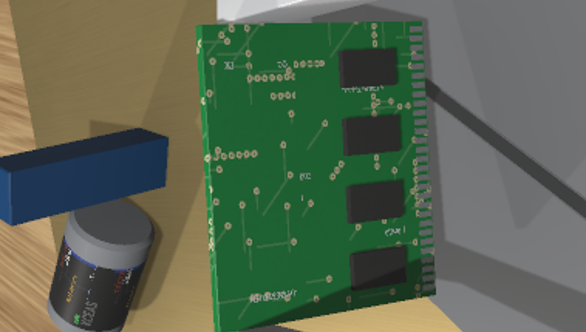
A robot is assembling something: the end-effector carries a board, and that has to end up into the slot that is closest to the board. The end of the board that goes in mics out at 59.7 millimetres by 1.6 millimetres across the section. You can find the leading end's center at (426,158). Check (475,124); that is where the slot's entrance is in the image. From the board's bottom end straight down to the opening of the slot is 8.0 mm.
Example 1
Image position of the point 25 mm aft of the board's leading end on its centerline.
(338,167)
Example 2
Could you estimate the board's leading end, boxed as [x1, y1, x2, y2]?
[415, 25, 436, 290]
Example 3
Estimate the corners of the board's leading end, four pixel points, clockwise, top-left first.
(415,26), (422,25), (436,290), (429,289)
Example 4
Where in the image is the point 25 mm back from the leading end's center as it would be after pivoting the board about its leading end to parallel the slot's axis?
(349,181)
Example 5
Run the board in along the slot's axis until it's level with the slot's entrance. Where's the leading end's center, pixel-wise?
(448,152)
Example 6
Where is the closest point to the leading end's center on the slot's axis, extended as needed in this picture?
(452,131)
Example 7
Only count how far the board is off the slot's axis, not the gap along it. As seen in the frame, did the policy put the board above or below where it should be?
Below
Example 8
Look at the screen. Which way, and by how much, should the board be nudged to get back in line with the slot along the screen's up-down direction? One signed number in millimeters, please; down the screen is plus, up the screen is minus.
-4 mm
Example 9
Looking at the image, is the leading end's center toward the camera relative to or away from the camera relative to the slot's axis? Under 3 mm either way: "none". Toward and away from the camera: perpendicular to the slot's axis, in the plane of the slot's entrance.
away
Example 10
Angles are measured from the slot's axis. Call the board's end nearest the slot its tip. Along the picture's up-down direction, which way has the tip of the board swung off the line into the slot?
Downward
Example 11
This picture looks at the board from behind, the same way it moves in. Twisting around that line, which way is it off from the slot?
Clockwise.
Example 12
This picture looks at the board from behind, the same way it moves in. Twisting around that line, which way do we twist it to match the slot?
Counterclockwise.
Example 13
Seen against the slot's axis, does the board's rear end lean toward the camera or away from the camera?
away
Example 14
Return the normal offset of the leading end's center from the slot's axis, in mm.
8 mm
